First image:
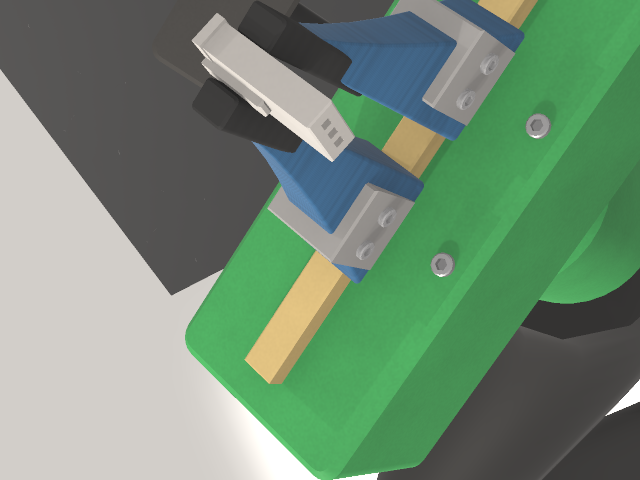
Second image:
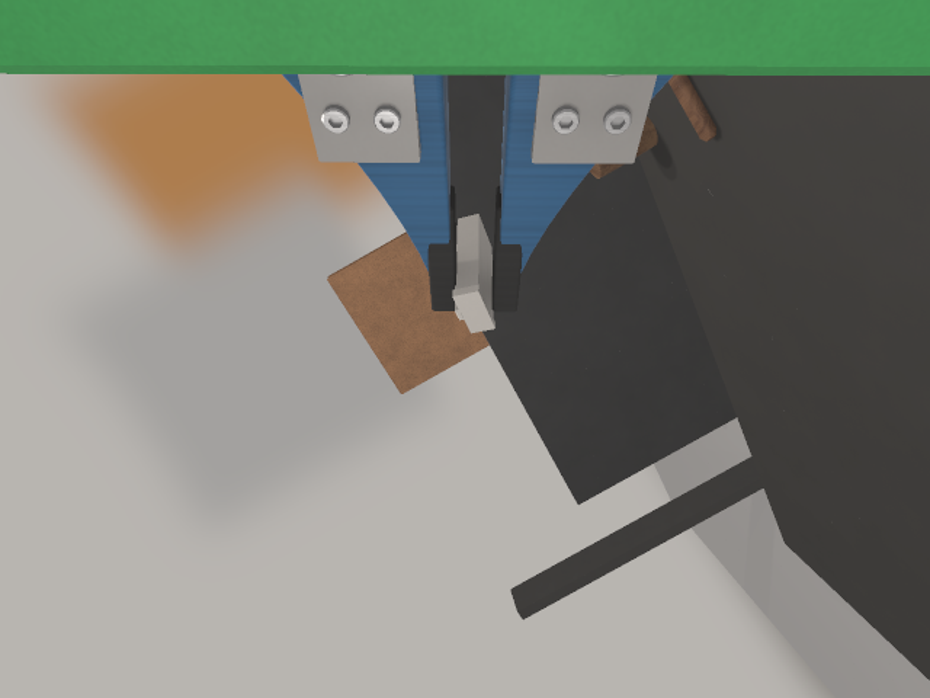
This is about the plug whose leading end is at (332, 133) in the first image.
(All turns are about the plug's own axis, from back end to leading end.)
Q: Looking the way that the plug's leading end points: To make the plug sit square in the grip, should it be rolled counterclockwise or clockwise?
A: clockwise
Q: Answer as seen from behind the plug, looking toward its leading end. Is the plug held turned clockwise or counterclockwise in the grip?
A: counterclockwise
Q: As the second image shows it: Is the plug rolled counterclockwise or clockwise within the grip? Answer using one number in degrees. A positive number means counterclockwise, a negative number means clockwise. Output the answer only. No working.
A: 18
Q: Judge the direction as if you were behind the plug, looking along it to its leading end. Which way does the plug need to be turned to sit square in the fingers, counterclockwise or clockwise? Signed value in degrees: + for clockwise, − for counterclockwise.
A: 18
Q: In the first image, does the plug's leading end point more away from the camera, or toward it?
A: toward
